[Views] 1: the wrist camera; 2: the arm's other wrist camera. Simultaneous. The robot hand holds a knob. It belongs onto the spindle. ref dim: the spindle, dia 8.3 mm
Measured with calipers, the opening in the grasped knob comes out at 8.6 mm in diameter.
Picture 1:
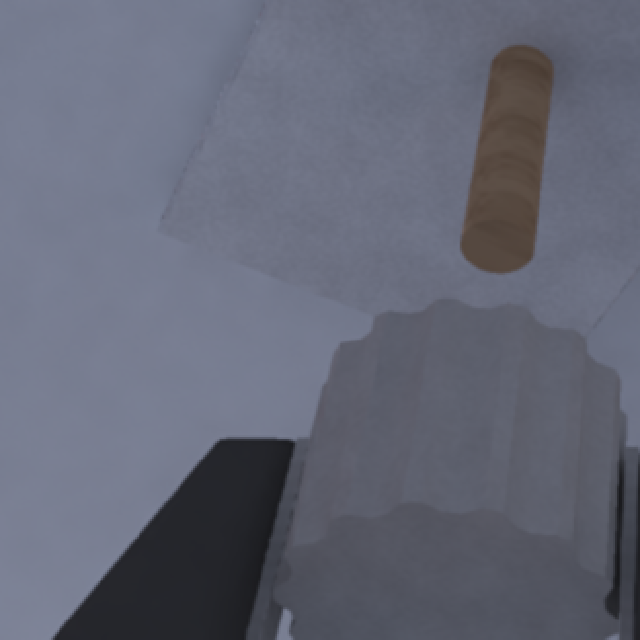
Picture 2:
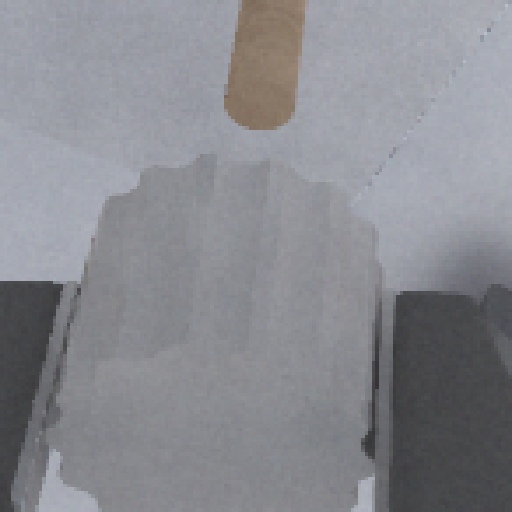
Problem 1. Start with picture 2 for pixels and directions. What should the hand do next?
It's lined up and straight, so slide it straight on.
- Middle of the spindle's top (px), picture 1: (497, 247)
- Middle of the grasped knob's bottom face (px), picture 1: (475, 405)
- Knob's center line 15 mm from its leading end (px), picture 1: (457, 533)
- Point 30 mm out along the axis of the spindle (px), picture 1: (466, 464)
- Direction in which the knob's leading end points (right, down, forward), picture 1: [0.05, -0.60, 0.80]
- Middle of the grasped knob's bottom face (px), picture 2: (237, 258)
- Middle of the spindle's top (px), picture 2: (259, 104)
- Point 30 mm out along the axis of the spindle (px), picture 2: (230, 312)
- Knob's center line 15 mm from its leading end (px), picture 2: (220, 379)
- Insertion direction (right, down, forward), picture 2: [0.05, -0.59, 0.81]
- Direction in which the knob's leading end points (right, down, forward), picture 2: [0.05, -0.58, 0.81]
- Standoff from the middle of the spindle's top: 22.9 mm
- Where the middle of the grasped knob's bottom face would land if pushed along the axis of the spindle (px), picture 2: (259, 105)
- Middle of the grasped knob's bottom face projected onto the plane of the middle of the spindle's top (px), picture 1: (497, 246)
